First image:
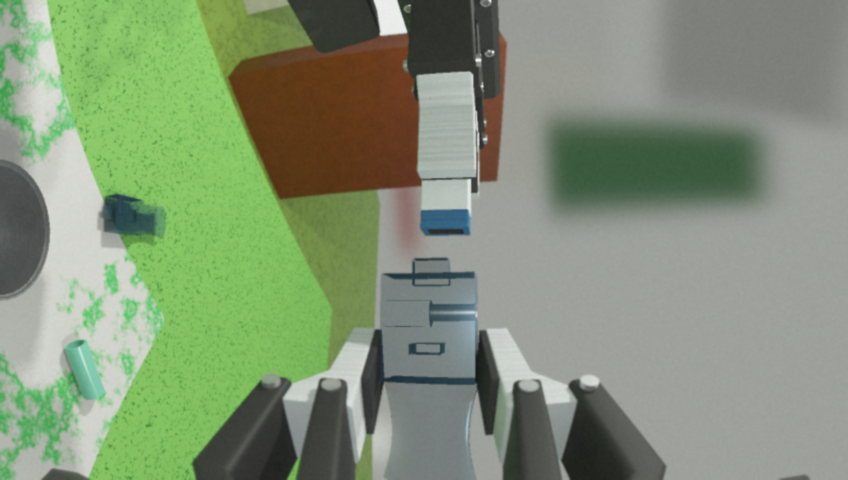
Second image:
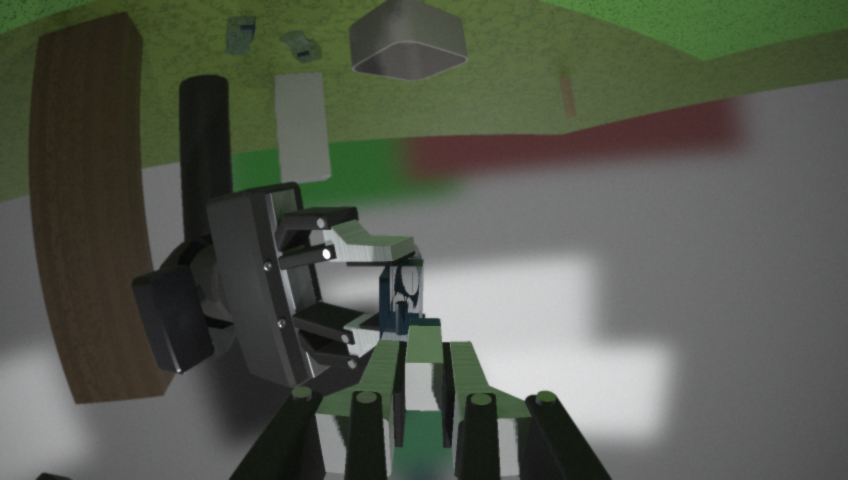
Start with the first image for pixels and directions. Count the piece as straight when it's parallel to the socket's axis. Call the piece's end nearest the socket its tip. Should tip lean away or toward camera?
away
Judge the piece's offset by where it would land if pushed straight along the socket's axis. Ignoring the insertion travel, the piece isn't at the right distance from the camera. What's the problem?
It's too close to the camera.
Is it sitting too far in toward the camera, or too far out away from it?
Too far in toward the camera
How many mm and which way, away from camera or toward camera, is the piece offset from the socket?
10.1 mm toward the camera.
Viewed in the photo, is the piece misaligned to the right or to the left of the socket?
Left
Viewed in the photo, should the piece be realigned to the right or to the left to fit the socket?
Right
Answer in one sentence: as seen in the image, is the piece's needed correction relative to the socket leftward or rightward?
Its needed correction is rightward.
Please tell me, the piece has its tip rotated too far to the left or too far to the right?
Too far to the left.
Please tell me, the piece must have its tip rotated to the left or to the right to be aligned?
To the right.
